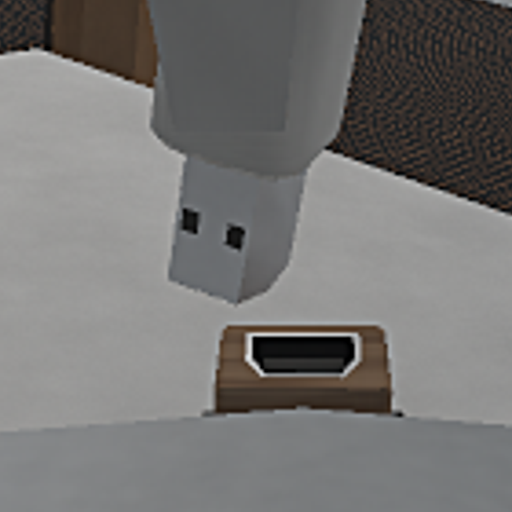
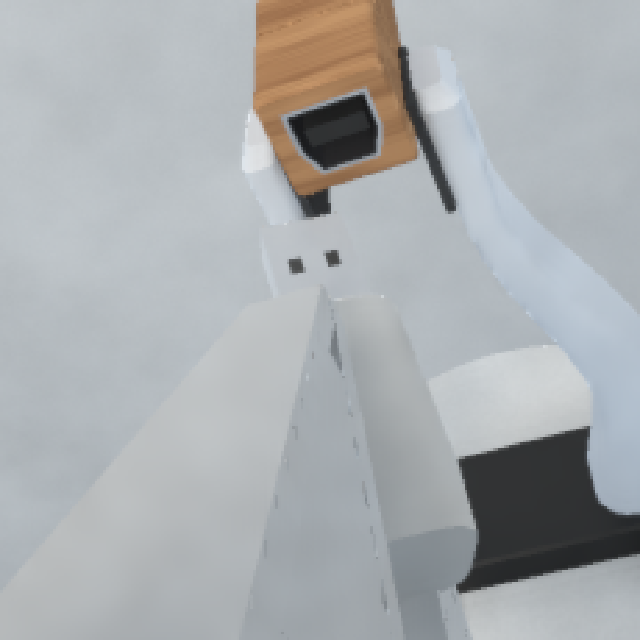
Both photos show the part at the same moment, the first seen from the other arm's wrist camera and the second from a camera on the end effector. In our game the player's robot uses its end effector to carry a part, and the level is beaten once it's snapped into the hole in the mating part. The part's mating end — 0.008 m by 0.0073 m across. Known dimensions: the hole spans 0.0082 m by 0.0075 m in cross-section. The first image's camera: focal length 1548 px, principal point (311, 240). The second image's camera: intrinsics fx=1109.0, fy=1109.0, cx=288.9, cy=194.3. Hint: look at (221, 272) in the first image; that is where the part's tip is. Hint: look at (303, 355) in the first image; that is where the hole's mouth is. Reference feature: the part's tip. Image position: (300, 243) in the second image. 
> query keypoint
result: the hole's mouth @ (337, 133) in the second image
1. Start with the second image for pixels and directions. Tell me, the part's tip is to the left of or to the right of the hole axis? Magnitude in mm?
left, 4.2 mm
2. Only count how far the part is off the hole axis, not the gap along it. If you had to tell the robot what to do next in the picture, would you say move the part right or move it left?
I'd say move it right.
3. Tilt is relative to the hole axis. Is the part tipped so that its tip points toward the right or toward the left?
Its tip points toward the left.
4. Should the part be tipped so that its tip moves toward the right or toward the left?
Its tip should move toward the right.
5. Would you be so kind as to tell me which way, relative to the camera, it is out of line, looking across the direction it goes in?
Away from the camera
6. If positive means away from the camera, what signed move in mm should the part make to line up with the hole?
-6.6 mm
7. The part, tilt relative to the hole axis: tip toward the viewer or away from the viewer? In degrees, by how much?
toward, 8°
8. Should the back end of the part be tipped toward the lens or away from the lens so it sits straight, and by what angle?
Toward the lens, 8°
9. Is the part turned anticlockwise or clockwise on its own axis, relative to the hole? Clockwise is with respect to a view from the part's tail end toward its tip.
clockwise
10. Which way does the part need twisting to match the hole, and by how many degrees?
Counterclockwise, 20°
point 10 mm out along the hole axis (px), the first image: (303, 237)
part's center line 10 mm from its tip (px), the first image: (241, 156)
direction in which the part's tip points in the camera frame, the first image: [-0.17, 0.84, 0.52]
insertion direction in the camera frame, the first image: [0.00, 0.94, 0.34]
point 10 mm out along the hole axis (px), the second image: (342, 195)
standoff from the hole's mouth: 9.0 mm
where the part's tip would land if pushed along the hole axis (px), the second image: (298, 186)
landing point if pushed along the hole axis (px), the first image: (223, 381)
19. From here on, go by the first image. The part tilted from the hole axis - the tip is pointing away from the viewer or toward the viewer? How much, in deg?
away, 12°
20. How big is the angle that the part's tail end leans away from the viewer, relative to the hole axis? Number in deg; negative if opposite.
-12
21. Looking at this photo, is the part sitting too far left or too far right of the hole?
It's sitting too far left.
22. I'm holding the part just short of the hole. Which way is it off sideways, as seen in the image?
Left.
